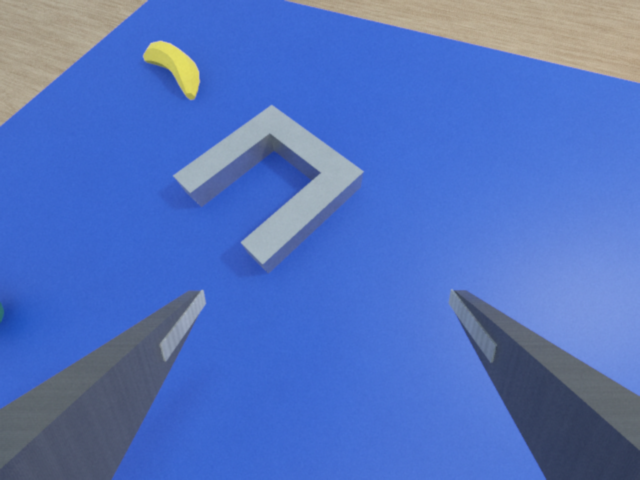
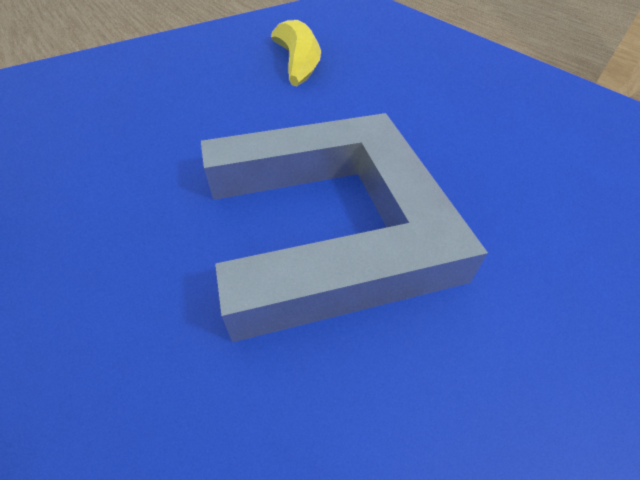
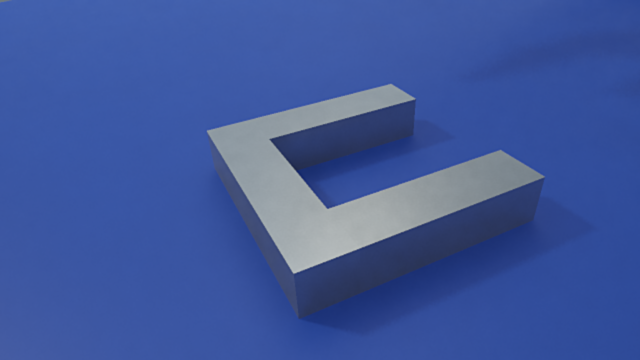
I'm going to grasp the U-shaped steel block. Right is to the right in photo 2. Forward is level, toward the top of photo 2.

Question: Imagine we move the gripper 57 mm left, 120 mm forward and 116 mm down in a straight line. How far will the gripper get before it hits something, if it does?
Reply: About 165 mm
